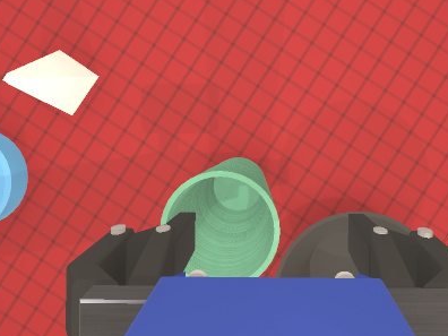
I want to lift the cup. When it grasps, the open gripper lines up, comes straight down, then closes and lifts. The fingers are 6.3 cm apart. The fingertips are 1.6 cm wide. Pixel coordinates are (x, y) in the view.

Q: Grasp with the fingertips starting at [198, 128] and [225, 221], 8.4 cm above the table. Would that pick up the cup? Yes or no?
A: Yes
